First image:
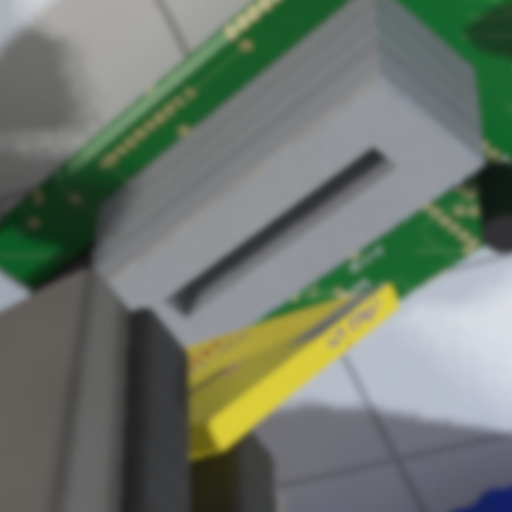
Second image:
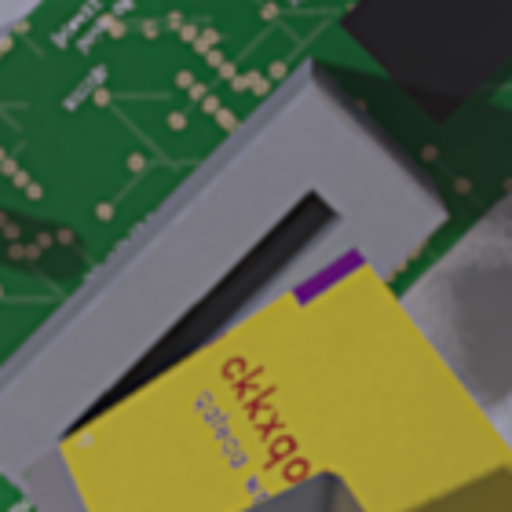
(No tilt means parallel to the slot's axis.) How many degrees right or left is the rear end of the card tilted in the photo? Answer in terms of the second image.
28.1° right.
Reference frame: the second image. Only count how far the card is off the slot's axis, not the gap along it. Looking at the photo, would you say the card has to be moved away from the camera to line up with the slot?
Yes
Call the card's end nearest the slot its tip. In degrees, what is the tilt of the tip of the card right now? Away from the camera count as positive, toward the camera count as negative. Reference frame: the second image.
-18.5°
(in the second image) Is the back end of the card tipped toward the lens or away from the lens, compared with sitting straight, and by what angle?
Away from the lens, 18.5°
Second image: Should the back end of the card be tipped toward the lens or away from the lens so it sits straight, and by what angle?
Toward the lens, 18.5°
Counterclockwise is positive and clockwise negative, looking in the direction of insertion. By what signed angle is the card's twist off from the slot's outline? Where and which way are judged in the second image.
-14.8°
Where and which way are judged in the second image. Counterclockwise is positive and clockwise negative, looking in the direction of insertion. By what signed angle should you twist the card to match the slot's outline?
+14.8°
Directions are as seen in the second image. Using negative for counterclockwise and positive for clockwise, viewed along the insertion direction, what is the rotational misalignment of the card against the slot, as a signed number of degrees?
+14.8°
